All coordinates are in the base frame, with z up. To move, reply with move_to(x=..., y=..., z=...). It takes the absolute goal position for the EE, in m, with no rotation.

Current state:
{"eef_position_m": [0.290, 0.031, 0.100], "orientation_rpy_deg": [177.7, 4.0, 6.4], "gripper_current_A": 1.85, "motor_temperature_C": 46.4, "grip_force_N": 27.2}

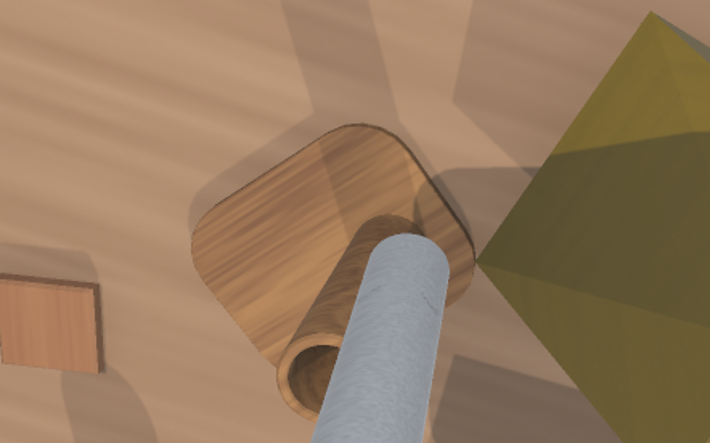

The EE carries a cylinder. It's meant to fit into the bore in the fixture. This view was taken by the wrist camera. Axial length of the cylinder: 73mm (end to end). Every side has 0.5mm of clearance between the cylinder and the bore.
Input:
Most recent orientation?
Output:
[177.7, 4.0, 6.4]
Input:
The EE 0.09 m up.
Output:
move_to(x=0.290, y=0.031, z=0.190)
